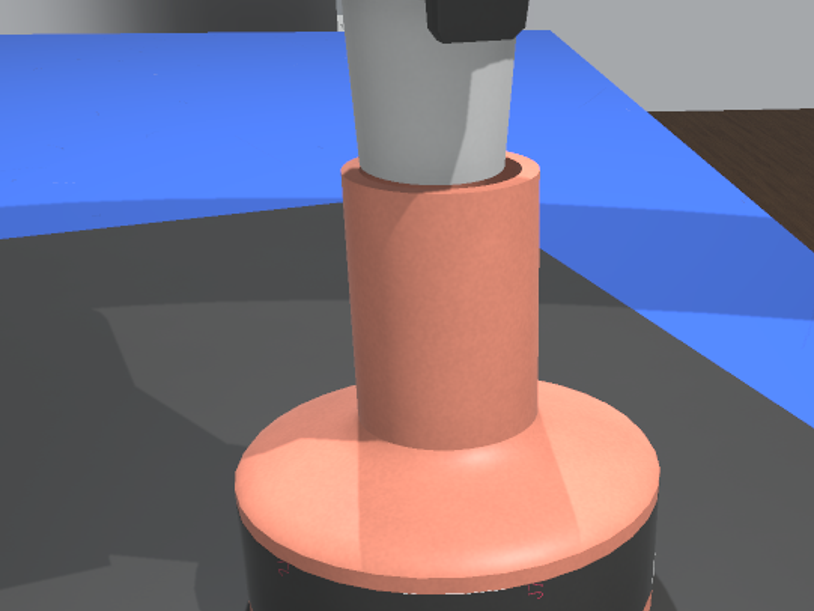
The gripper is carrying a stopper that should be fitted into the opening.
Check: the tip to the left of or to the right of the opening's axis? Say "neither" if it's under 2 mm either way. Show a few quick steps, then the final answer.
Tip at (432,163), opening at (441,168)
Gap along the axis ≈ 1.2 mm
Pushed straight in, it lands at (432,170)
Its miss has a component of 8.4 px left
Scale that way ≈ 6.14 px/mm
Offset = 8.4 / 6.14 = 1.4 mm
So: neither

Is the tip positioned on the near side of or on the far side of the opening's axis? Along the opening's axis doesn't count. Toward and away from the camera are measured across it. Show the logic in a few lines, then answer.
Tip at (432,163), opening at (441,168)
Gap along the axis ≈ 1.2 mm
Pushed straight in, it lands at (432,170)
Its miss has a component of 2.5 px to the near side
Scale that way ≈ 1.49 px/mm
Offset = 2.5 / 1.49 = 1.7 mm
So: near side

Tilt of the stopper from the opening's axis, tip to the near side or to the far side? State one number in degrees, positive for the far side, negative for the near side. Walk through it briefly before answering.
Tip at (432,163)
20 mm back along its center line: (431,34)
If it were straight, that would be at (427,33)
The difference has a component of 0.9 px to the near side
At about 0.91 px/mm, that's 0.9 / 0.91 = 1.0 mm
Its top leans asin(1.0 / 20) = 3° that way, so its tip points to the far side
So: 3

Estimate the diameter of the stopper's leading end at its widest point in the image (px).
144

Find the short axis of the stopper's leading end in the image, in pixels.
42

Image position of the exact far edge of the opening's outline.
(440,149)

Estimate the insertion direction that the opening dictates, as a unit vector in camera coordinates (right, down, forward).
[-0.01, 0.89, 0.46]

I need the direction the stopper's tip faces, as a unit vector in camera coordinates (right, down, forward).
[-0.04, 0.87, 0.50]

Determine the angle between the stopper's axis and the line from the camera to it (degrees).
74

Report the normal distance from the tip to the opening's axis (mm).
2.2
